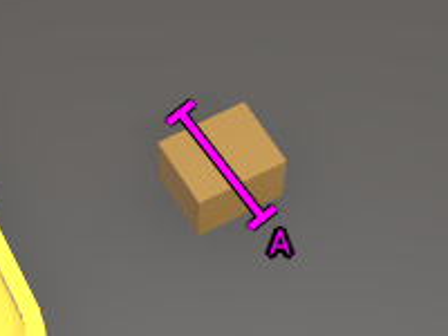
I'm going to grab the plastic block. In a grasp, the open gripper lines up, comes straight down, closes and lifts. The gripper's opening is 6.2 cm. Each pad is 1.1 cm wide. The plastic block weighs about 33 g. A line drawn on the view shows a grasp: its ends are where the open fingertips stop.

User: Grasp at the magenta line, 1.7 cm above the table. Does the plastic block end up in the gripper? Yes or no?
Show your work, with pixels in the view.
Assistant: Open fingertips: (180, 112) and (262, 217)
Way in: clear.
The fingers overlap it by 0.9 cm from their tips.
Width at the pads: 3.3 cm
Once gripped, the pads press on it head-on.
Weight: about 33 g
Center of mass: (221, 169), 0.0 cm horizontally from the middle of where it's gripped
The pads can hold that.
Answer: Yes
